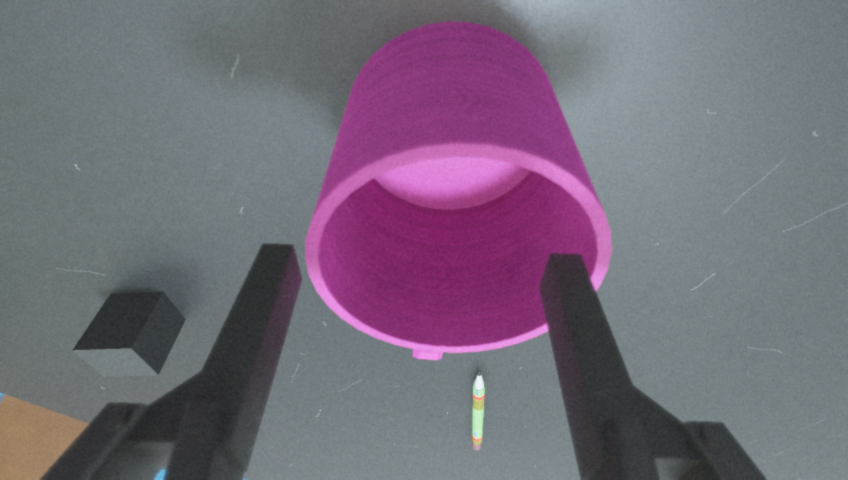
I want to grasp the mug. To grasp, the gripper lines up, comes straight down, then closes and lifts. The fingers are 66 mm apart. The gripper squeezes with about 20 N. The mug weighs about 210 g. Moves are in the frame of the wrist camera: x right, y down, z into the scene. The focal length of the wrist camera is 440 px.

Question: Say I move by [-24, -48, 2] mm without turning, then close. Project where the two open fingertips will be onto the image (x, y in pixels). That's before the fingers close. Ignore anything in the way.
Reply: [212, 84] and [455, 93]

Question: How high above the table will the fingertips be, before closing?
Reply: 47 mm

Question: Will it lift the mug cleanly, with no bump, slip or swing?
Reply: No

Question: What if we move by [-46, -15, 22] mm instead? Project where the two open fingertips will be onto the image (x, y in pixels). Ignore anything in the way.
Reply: [173, 212] and [380, 219]

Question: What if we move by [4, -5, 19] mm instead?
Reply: [328, 244] and [540, 251]

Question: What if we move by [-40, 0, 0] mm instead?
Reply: [147, 263] and [393, 271]

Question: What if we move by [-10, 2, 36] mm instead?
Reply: [300, 263] and [488, 269]

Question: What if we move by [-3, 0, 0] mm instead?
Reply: [287, 263] and [532, 271]

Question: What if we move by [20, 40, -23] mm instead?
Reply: [361, 452] and [667, 462]
